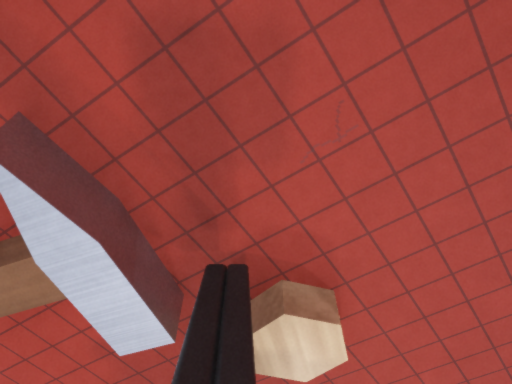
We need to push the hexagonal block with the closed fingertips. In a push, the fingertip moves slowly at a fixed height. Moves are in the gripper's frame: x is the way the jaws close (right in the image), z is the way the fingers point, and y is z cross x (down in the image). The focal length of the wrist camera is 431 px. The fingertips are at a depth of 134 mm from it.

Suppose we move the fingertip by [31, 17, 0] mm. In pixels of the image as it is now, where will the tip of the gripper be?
[322, 314]

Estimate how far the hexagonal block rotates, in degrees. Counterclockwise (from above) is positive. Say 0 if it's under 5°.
-47
